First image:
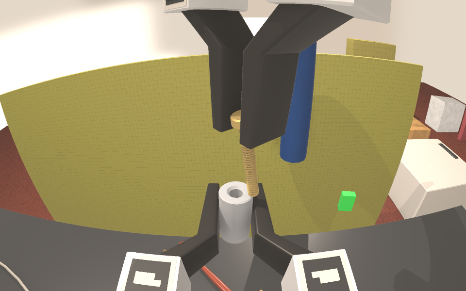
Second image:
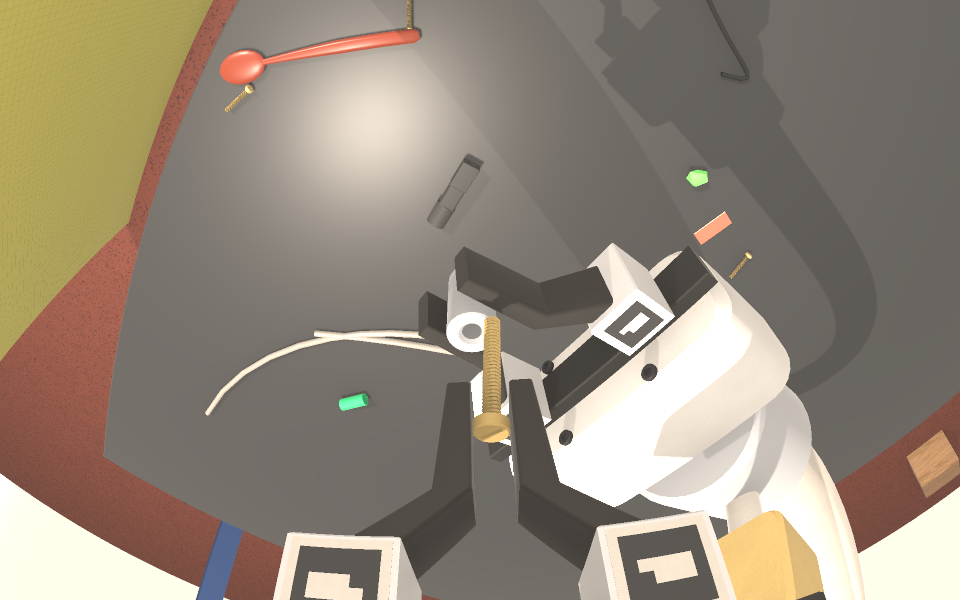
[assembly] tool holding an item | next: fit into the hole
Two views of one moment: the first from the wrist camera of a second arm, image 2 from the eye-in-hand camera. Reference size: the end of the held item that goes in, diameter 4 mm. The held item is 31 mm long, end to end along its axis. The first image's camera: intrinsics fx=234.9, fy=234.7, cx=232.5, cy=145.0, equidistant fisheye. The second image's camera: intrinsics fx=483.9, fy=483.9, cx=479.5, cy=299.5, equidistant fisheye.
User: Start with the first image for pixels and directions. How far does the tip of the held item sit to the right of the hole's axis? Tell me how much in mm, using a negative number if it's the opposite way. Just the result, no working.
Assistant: 6

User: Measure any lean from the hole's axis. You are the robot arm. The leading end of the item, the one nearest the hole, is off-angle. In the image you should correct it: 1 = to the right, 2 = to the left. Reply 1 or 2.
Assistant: 2

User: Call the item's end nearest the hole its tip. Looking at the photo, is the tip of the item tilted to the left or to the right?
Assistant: To the right.

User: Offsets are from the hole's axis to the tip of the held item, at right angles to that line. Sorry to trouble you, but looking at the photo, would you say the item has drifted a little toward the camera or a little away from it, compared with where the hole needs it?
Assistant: toward

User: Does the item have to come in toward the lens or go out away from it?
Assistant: out

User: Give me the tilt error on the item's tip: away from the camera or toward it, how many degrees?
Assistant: Away from the camera, 4°
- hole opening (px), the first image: x=236, y=191
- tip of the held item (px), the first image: x=253, y=193
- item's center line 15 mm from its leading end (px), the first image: x=249, y=159
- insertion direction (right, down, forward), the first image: [-0.02, 0.87, 0.49]
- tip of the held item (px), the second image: x=492, y=321
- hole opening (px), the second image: x=472, y=333
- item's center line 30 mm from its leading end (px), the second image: x=491, y=431
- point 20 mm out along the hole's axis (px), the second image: x=473, y=393
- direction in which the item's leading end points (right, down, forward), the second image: [0.02, -0.69, 0.72]
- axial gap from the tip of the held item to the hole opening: 0 mm
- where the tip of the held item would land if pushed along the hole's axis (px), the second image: x=491, y=320
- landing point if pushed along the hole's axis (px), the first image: x=253, y=194

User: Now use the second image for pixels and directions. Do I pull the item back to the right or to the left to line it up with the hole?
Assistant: left

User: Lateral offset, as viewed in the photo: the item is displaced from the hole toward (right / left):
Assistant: Right
